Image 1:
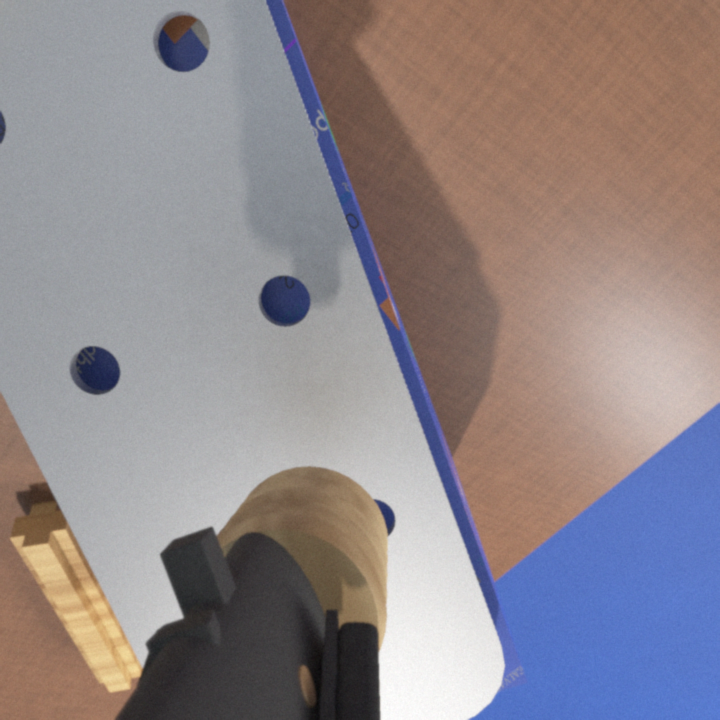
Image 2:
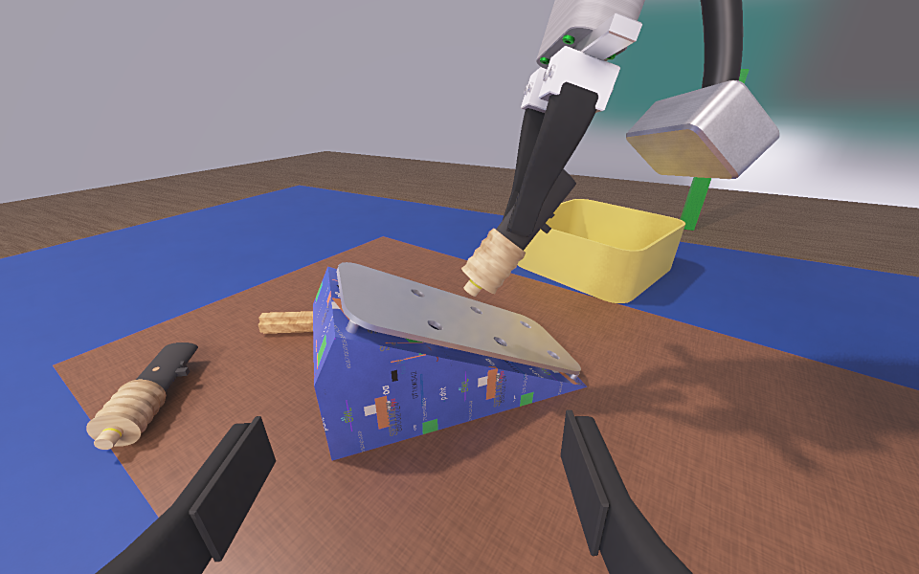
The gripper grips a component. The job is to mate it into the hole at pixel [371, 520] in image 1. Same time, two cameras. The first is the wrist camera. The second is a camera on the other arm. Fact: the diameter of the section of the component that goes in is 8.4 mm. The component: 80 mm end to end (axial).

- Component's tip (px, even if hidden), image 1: (315, 527)
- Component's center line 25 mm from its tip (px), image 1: (294, 586)
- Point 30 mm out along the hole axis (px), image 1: (373, 611)
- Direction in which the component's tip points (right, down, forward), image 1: [0.04, -0.07, 1.00]
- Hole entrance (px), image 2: (435, 325)
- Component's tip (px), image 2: (469, 292)
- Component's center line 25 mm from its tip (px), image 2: (497, 256)
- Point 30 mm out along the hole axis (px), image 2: (459, 278)
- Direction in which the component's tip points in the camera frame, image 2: [-0.60, 0.78, 0.20]
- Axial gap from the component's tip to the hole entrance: 22.5 mm
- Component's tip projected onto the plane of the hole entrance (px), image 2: (451, 325)
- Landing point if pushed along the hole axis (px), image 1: (323, 471)
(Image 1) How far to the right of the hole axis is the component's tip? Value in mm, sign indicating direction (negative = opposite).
-9.9
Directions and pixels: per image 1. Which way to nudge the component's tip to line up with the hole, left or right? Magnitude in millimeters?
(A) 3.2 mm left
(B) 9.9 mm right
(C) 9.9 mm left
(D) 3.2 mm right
B
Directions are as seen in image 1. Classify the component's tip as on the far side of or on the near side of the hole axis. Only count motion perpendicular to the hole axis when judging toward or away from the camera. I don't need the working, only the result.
Near side
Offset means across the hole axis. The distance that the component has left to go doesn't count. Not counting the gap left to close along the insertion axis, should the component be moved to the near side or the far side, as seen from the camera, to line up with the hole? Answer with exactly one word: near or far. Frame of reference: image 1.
far
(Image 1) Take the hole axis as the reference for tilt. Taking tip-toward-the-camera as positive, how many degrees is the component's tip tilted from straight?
-10 degrees
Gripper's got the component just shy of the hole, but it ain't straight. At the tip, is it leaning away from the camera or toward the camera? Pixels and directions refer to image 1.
Away
